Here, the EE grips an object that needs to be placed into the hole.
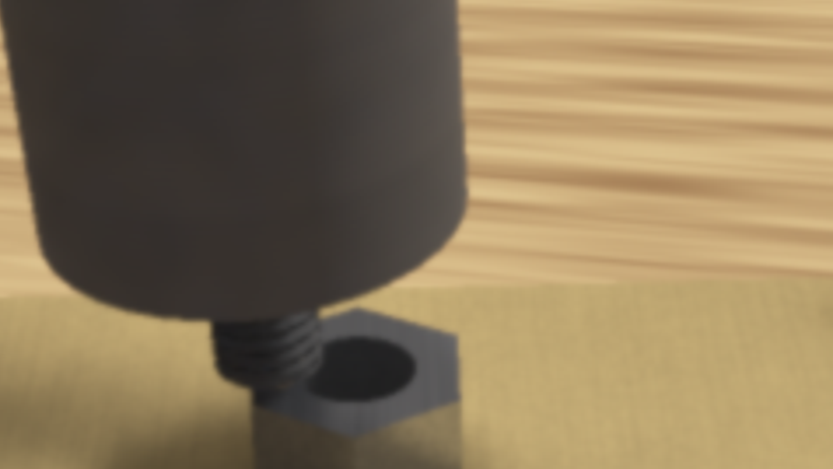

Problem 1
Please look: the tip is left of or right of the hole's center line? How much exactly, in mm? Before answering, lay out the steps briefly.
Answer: Tip at (268, 362), hole at (356, 369)
Gap along the axis ≈ 1.1 mm
Pushed straight in, it lands at (269, 375)
Its miss has a component of 86.6 px left
Scale that way ≈ 14.01 px/mm
Offset = 86.6 / 14.01 = 6.2 mm
Answer: left, 6.2 mm
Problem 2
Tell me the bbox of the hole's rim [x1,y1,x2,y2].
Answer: [295, 336, 416, 403]
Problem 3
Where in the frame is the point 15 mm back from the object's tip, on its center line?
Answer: (247, 172)
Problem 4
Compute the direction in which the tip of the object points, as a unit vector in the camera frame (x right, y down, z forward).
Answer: [0.09, 0.78, 0.62]
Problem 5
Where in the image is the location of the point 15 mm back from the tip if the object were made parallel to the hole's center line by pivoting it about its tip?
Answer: (256, 172)
